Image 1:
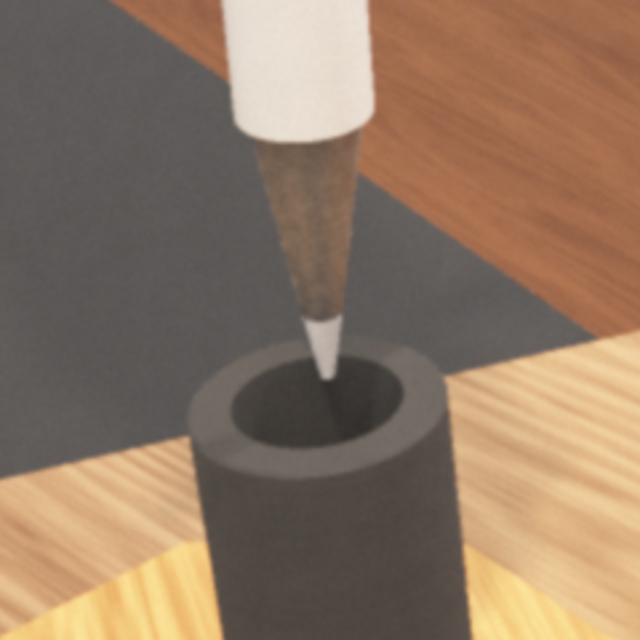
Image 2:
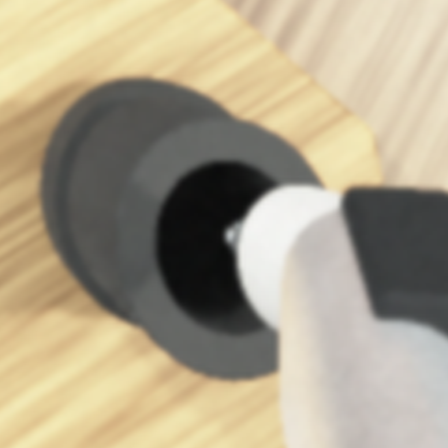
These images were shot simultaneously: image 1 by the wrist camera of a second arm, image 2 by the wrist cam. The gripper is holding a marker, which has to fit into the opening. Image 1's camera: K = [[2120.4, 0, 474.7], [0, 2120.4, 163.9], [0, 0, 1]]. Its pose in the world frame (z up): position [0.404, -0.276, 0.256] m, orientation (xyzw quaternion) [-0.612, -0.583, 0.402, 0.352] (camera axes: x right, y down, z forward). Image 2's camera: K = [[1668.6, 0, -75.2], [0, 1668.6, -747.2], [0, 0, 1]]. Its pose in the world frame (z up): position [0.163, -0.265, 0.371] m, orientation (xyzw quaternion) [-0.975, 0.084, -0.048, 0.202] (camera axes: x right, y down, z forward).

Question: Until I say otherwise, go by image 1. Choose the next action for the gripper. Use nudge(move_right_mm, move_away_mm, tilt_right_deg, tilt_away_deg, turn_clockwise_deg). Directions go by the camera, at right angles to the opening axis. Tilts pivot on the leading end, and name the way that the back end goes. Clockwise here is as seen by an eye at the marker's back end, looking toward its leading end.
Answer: nudge(-1.5, 0.3, -2, 2, 0)
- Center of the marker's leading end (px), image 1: (327, 375)
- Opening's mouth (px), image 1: (317, 400)
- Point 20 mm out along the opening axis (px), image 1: (295, 236)
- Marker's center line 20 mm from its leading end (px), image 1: (313, 210)
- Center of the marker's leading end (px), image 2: (233, 235)
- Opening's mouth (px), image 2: (230, 246)
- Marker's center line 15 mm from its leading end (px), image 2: (265, 247)
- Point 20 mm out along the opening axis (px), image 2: (270, 271)
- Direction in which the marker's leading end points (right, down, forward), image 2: [-0.07, 0.44, 0.90]
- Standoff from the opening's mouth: 3 mm
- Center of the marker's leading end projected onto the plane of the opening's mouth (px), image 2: (227, 232)
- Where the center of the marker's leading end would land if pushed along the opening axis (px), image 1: (330, 400)
